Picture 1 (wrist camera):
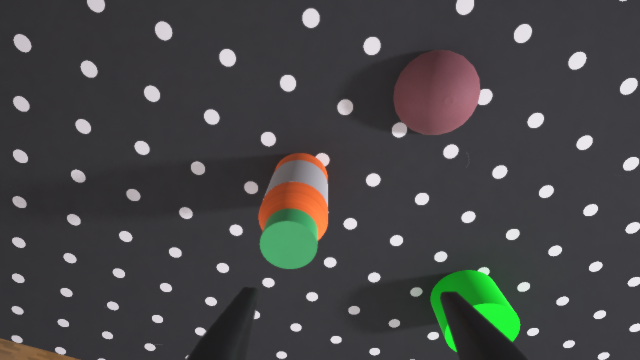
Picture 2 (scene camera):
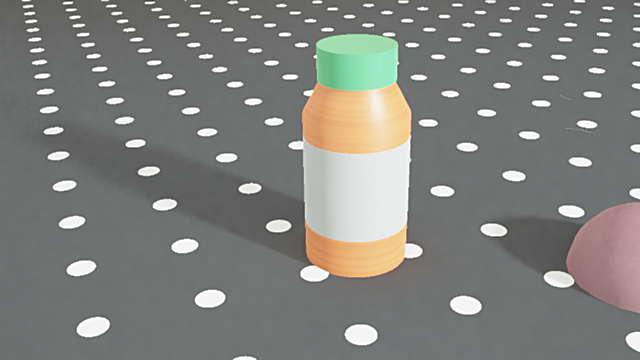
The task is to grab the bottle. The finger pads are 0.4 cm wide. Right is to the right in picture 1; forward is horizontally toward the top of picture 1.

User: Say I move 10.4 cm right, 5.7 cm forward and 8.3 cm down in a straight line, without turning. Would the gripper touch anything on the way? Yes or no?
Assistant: No
